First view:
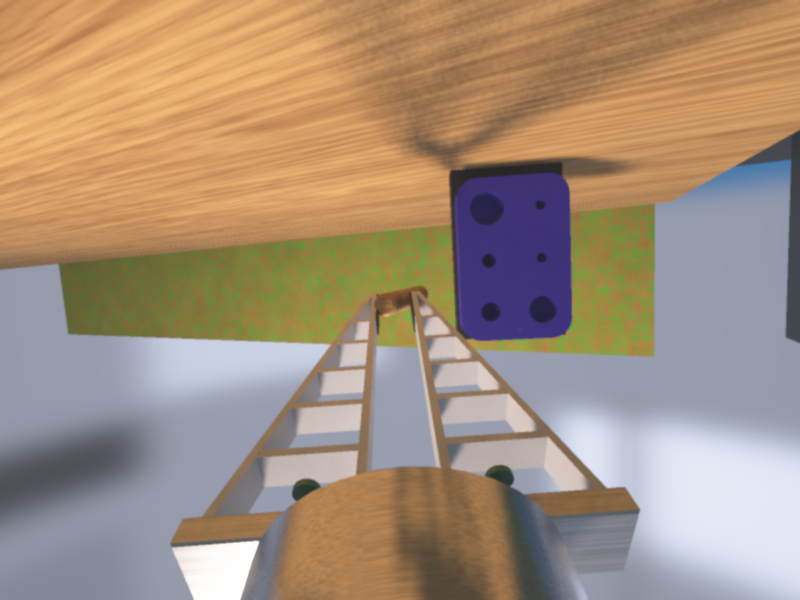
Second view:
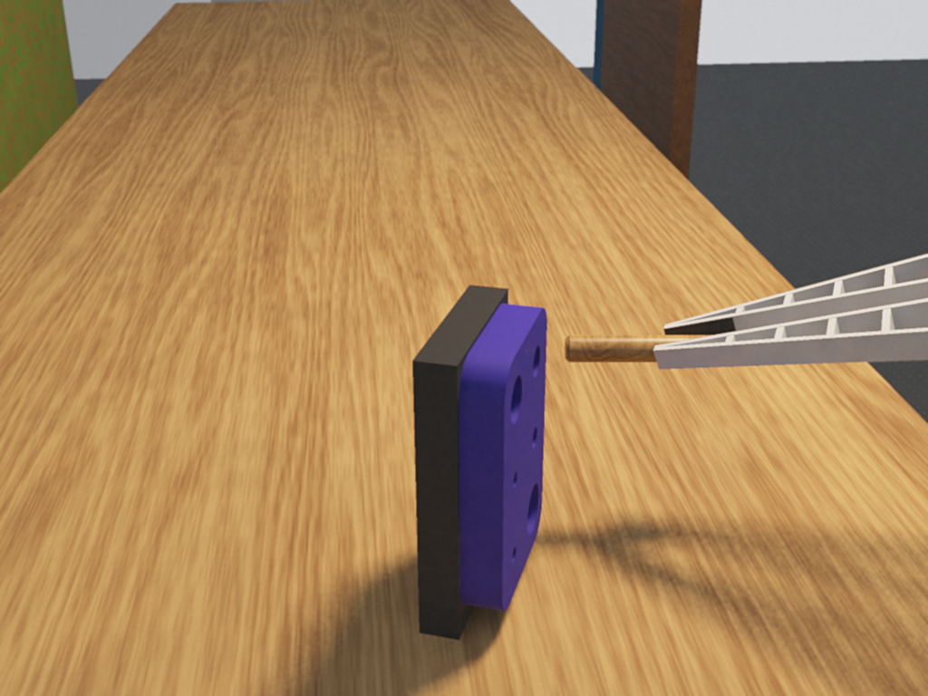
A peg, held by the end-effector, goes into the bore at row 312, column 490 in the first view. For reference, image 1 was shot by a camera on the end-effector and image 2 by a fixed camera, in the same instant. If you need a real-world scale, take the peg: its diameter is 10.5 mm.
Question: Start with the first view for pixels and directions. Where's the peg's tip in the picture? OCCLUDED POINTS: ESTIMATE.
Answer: [420, 294]
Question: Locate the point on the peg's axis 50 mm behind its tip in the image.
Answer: [390, 303]
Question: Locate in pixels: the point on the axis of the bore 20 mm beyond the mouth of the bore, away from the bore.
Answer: [497, 316]
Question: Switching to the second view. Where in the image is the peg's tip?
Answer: [565, 348]
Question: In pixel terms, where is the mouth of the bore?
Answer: [536, 361]
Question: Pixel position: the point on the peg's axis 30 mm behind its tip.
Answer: [643, 348]
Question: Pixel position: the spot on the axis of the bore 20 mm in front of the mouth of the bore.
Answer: [593, 367]
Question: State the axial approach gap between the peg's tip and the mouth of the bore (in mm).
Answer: 2.6 mm
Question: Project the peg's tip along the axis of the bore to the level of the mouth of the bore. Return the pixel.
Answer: [558, 347]
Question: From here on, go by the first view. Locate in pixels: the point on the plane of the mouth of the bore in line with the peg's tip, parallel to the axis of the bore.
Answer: [420, 294]
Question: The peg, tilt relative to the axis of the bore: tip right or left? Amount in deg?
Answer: right, 16°
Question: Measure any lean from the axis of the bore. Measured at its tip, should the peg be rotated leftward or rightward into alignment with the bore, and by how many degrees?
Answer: Leftward, 16°
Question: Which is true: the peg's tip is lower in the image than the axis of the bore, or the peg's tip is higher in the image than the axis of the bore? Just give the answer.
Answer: higher
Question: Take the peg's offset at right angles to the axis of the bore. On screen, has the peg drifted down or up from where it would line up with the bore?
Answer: Up
